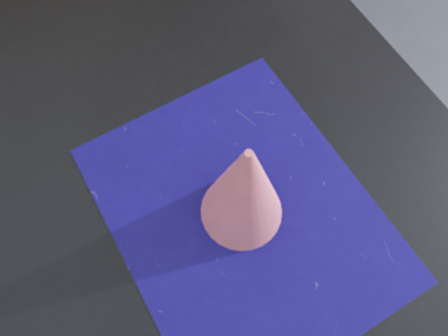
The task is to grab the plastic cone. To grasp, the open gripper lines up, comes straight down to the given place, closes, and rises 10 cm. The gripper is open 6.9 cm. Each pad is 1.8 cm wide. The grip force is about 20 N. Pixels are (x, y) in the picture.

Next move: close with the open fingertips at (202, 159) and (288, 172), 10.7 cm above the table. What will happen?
It's held firmly, and lifts cleanly.
